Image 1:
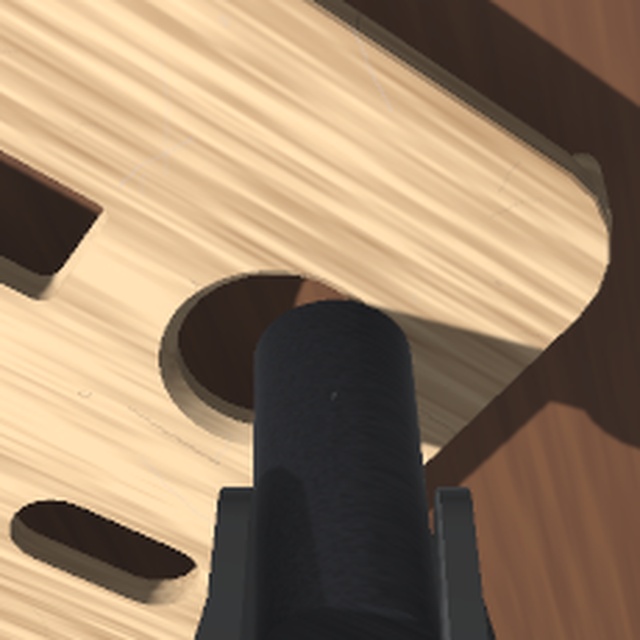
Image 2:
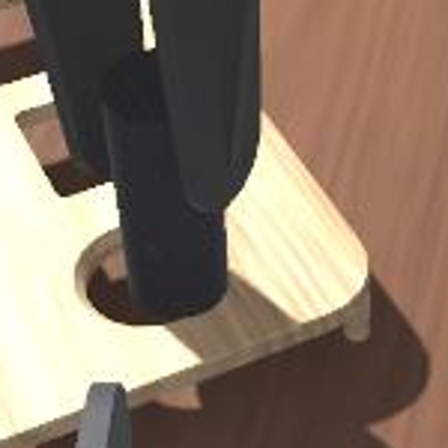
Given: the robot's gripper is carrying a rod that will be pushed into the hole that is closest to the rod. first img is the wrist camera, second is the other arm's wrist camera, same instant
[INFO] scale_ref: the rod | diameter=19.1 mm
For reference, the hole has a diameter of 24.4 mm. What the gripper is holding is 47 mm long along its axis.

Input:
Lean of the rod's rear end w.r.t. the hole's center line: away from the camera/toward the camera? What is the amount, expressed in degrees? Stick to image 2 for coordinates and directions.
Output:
1 degree toward
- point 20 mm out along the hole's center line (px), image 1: [273, 480]
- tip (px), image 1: [332, 362]
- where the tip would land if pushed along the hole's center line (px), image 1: [332, 360]
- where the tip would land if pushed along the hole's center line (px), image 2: [179, 282]
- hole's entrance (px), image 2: [146, 272]
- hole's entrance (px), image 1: [275, 364]
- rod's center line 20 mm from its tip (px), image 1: [339, 478]
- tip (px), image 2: [178, 281]
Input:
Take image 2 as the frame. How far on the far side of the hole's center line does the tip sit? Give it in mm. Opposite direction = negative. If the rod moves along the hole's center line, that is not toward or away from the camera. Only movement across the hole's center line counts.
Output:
-4
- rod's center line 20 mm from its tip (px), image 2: [171, 204]
